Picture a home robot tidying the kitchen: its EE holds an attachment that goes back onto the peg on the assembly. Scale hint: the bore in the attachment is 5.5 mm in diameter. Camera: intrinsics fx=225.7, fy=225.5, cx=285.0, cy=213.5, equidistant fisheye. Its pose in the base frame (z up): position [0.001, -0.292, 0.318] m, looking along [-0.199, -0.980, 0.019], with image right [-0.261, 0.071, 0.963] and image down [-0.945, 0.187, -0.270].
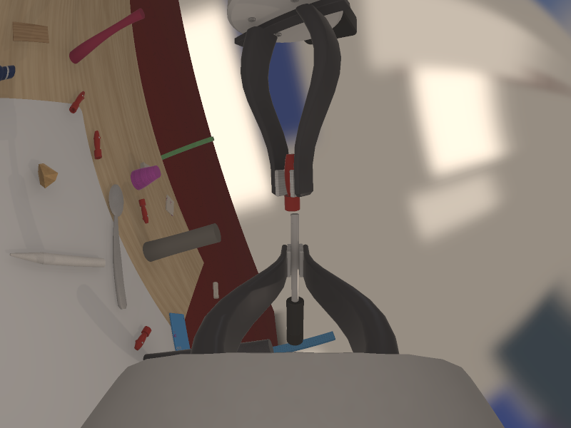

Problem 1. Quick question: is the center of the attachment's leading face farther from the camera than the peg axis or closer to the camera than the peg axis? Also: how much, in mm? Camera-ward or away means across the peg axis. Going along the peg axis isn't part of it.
Hard to tell from this view: probably between 6 mm closer and 9 mm farther. I'd look again from closer, or from another side.
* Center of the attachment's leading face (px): [292, 209]

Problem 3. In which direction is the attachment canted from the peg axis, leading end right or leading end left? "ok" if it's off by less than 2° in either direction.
ok

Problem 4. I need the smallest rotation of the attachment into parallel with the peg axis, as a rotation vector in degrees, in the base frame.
[2, -2, -7]

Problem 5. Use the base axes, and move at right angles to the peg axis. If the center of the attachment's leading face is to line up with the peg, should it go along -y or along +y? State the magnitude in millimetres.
Can't tell exactly from this view: probably between 6 mm -y and 6 mm +y. I'd look again from closer, or from another side.
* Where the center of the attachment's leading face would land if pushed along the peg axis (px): [292, 214]

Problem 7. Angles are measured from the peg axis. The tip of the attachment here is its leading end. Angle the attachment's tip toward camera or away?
toward

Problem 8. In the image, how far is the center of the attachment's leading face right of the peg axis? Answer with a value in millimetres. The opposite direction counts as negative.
-1
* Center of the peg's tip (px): [294, 214]
